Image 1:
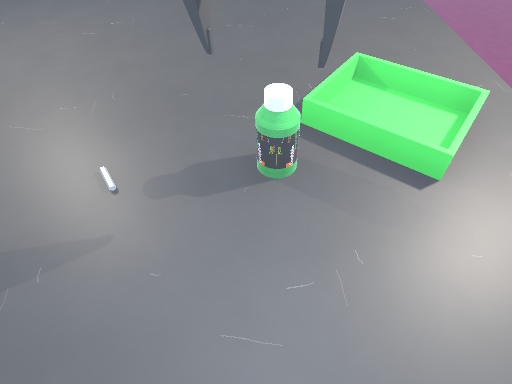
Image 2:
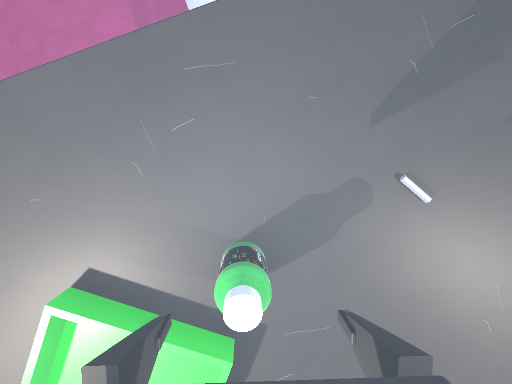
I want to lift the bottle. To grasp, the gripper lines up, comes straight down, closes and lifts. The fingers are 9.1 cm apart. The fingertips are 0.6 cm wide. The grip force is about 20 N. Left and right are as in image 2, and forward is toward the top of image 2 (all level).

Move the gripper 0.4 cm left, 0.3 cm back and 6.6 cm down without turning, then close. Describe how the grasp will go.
It slips out as the fingers close.

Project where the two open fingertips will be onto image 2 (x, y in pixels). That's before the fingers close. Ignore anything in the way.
(188, 274) and (304, 272)
